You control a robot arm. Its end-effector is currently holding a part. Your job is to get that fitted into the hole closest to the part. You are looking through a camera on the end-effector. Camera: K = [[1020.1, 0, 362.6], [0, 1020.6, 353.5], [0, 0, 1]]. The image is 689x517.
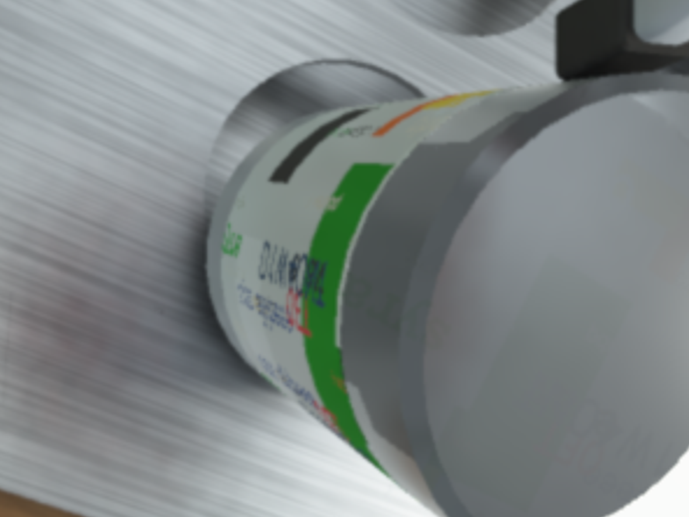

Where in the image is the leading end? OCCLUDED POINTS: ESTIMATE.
(348,258)
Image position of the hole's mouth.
(346,205)
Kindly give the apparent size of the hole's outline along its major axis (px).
292 px
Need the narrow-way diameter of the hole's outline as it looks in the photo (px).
269 px
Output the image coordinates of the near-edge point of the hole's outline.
(210,242)
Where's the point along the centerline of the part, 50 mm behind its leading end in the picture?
(450,287)
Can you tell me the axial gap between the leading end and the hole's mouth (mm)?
7.8 mm
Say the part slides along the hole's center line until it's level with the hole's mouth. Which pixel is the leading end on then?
(336,260)
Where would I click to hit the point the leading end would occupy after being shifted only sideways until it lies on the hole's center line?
(359,200)
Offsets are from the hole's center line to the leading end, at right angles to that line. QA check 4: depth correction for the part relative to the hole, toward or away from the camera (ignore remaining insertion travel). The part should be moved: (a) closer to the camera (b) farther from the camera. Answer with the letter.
b
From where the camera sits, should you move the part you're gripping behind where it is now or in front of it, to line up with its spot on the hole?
Behind
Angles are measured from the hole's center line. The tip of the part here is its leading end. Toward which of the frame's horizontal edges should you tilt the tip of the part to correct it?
Toward the bottom edge
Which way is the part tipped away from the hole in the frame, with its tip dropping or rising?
rising
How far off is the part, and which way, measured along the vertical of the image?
10.8 mm toward the bottom
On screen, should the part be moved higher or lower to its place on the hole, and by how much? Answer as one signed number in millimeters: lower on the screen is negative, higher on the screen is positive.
+10.8 mm
